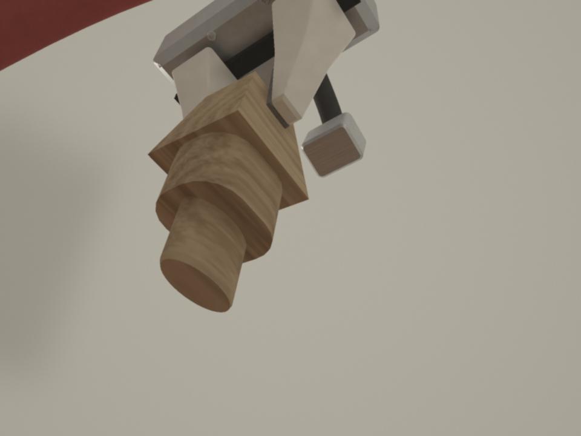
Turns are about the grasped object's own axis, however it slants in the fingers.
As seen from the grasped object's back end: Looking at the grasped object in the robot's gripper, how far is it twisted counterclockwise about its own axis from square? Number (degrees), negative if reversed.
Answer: 2
